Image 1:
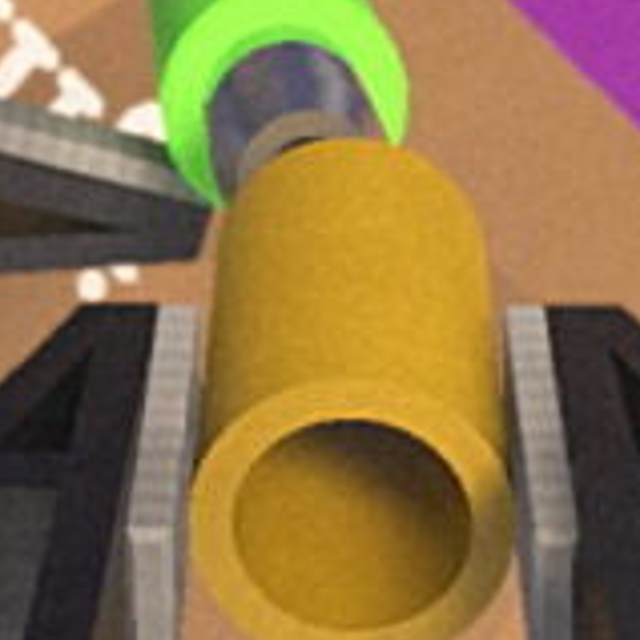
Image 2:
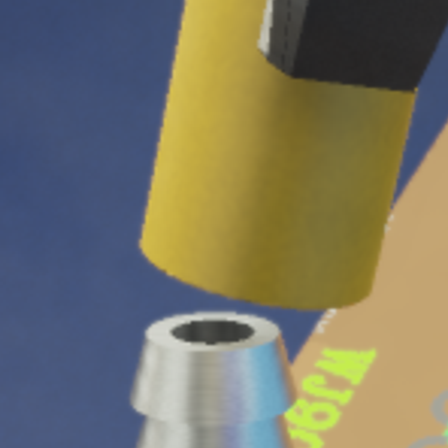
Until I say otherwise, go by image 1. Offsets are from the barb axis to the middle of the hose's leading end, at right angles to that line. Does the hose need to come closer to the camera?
Yes.

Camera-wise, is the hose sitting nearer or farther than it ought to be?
farther

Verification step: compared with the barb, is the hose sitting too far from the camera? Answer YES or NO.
YES

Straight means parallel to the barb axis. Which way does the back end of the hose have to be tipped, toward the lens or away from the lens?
Toward the lens

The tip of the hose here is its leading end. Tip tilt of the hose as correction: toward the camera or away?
As correction, the tip should be tilted 8° away from the camera.

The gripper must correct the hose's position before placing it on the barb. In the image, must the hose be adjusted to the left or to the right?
To the left

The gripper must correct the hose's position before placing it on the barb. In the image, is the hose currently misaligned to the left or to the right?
To the right

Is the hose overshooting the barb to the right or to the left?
right

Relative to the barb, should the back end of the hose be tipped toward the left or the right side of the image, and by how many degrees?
Toward the right side, 9 degrees
